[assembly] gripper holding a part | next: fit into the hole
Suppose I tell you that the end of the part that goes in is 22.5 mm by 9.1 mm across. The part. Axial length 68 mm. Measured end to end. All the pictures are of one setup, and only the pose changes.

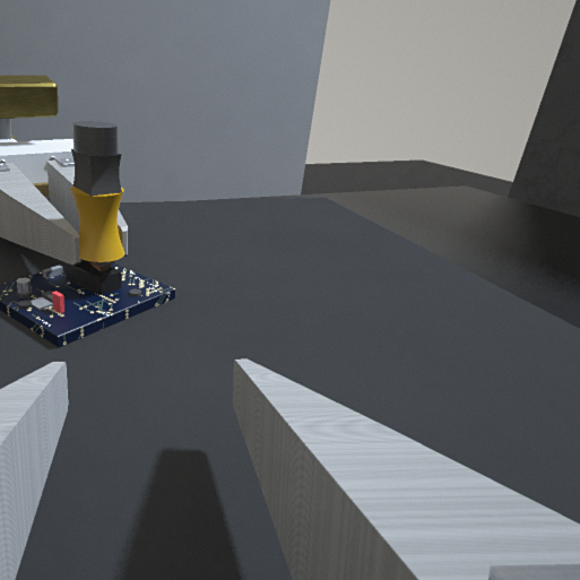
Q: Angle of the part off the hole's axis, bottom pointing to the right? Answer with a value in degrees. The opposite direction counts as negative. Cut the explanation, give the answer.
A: 0

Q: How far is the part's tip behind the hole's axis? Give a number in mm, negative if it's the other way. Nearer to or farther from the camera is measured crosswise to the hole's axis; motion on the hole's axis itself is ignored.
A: -4.4

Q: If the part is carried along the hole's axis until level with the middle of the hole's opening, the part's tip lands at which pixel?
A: [99, 270]

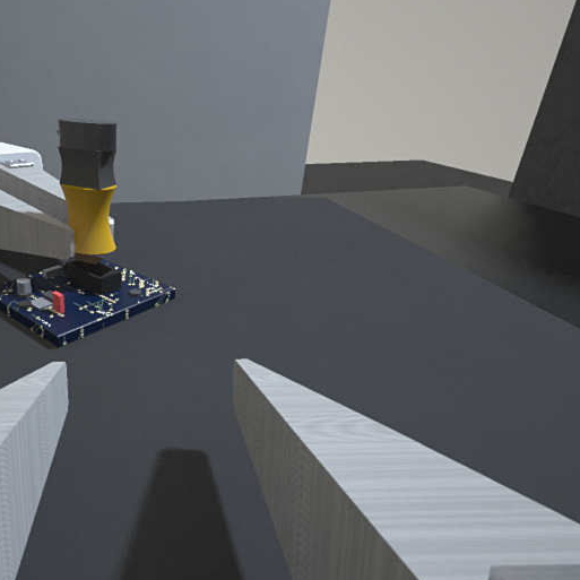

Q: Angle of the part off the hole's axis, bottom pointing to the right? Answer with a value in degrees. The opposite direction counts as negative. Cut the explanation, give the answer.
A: -2

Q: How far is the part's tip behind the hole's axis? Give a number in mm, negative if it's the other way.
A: 4.1

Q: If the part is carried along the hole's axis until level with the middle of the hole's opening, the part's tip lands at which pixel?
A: [89, 264]

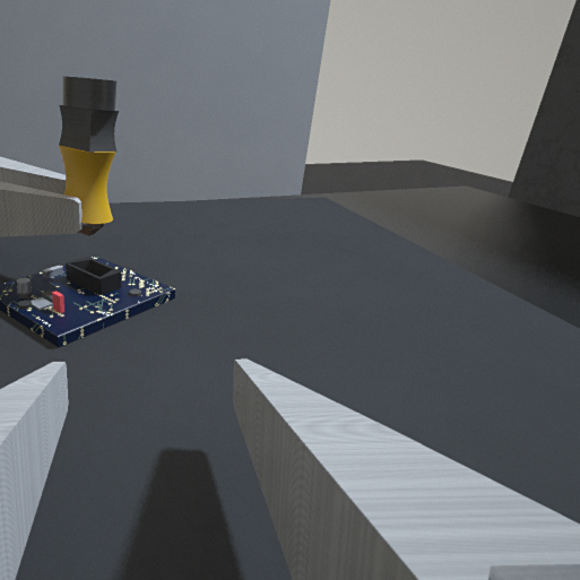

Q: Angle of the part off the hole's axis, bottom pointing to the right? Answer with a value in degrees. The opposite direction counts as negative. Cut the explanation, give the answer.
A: -4

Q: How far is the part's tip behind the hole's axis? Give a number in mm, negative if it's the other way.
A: -4.8

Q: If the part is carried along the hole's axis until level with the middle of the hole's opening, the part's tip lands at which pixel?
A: [86, 270]
